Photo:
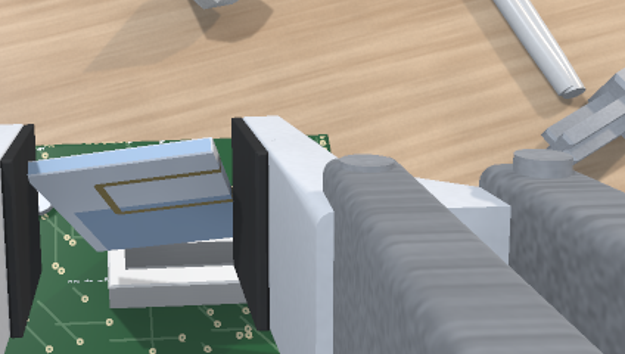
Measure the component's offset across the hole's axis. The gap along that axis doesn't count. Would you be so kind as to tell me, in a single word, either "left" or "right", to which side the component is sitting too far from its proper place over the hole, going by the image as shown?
left

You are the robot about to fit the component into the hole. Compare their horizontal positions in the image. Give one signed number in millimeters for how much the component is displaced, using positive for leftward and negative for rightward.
+5.6 mm

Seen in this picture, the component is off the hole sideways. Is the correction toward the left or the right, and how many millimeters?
Toward the right, 5.6 mm

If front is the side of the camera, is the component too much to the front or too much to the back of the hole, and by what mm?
Too much to the front, 2.1 mm.

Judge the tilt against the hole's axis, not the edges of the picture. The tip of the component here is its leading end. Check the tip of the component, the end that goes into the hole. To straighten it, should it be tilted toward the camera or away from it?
Toward the camera

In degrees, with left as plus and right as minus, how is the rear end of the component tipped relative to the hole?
+14.3°
